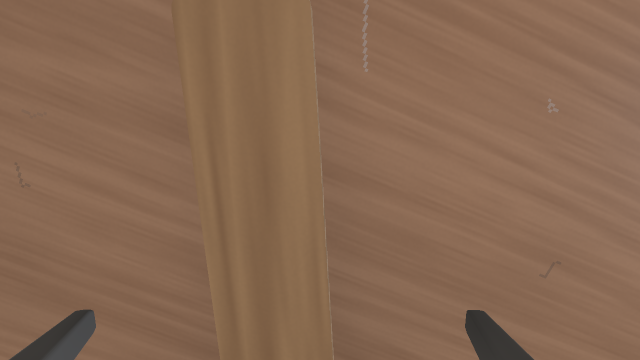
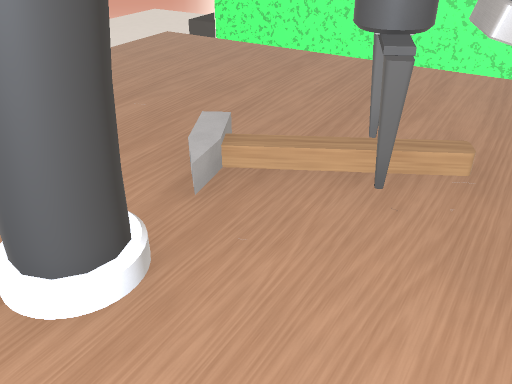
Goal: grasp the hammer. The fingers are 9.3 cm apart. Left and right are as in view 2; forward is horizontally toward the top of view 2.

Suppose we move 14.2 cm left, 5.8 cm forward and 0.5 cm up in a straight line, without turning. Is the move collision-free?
No.
